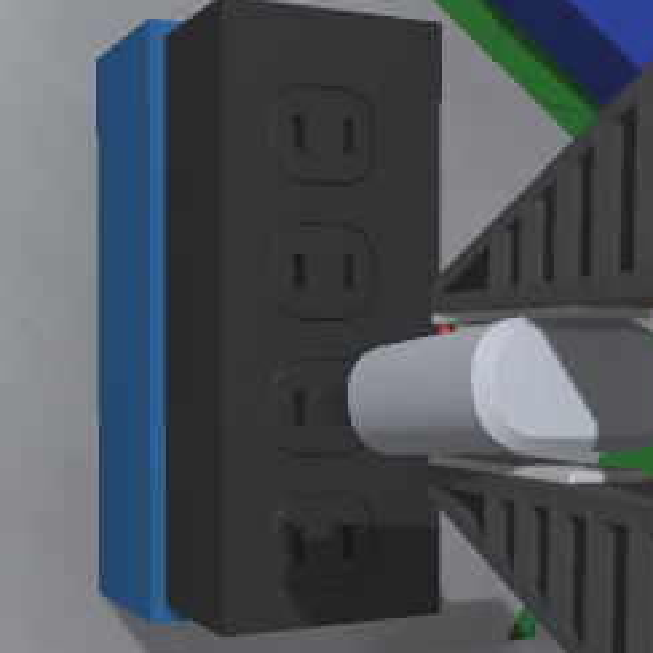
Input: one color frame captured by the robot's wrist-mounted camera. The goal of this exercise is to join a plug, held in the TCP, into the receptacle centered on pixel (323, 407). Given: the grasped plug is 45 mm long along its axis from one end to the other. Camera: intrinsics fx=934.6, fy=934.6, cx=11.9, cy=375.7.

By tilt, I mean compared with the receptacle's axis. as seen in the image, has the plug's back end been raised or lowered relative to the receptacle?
it's been raised.
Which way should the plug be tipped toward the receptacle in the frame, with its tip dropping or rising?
rising
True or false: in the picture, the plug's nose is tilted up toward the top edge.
False
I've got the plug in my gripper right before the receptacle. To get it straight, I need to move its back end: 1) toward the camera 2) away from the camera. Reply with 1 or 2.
2
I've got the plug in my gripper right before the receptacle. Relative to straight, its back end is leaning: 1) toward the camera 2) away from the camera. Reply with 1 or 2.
1
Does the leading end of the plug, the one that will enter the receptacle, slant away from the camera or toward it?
away
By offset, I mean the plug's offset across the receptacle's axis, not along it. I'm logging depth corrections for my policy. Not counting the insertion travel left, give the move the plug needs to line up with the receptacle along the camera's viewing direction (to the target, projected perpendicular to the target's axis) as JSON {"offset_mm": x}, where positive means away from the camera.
{"offset_mm": 29.2}
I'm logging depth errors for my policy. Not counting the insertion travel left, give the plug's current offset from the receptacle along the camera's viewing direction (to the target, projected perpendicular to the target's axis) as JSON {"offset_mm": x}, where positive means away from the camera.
{"offset_mm": -29.2}
